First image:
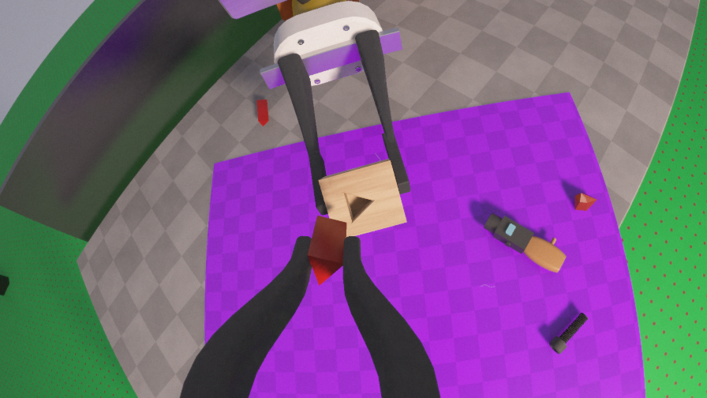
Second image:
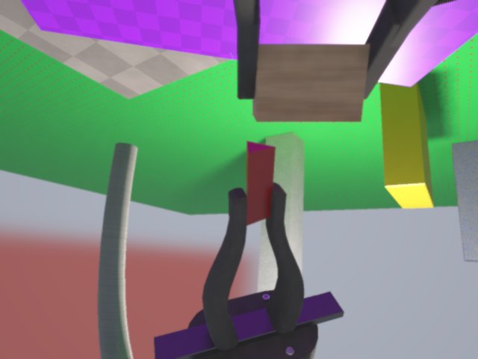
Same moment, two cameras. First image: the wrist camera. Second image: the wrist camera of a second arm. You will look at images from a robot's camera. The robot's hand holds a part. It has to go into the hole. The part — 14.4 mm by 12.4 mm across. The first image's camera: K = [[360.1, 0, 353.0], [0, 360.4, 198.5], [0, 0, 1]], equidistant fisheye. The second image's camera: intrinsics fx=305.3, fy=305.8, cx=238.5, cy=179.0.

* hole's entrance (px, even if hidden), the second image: [290, 117]
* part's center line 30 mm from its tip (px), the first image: [325, 258]
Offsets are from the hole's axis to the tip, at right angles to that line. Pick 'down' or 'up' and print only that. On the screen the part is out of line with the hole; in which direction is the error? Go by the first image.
down
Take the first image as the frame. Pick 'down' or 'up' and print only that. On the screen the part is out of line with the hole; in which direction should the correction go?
up
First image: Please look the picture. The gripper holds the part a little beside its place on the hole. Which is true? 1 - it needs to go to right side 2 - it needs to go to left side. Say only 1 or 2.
1
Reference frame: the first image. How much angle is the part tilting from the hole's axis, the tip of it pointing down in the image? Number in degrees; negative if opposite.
-13
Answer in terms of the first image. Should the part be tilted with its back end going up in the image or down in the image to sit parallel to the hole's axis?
up
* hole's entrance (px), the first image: [356, 205]
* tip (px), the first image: [330, 226]
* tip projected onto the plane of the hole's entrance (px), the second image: [257, 116]
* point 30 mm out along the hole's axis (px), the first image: [351, 216]
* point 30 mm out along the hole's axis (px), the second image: [287, 187]
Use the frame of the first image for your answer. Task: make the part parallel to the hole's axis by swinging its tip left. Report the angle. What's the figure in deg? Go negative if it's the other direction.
-3
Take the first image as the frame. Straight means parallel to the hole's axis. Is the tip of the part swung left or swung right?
It's swung left.
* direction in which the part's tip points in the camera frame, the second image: [0.00, -0.87, -0.49]
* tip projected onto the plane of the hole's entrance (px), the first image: [333, 221]
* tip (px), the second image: [256, 146]
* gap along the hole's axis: 13 mm
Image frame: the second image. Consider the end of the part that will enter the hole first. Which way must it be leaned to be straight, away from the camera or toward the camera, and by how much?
Away from the camera, 13°
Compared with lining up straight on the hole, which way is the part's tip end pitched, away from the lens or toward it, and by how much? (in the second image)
Toward the lens, 13°
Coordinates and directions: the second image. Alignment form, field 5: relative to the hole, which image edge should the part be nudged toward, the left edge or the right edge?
Right edge
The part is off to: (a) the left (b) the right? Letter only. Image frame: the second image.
a
